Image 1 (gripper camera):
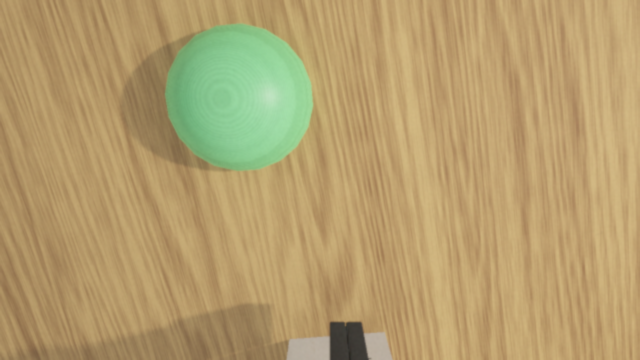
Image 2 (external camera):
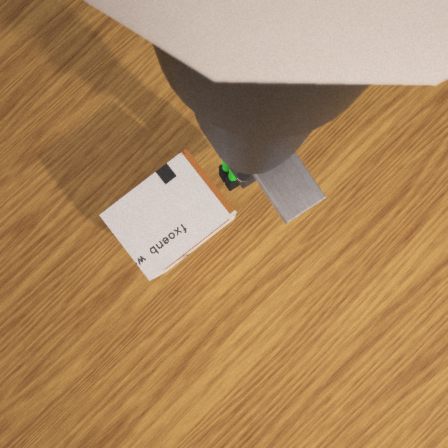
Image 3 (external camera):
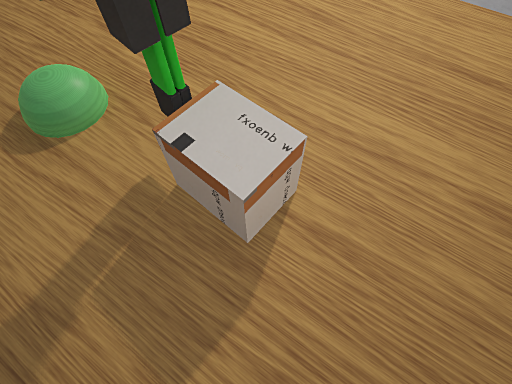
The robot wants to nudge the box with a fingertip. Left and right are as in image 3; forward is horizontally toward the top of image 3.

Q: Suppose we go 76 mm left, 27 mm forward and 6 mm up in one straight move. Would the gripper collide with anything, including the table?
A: No
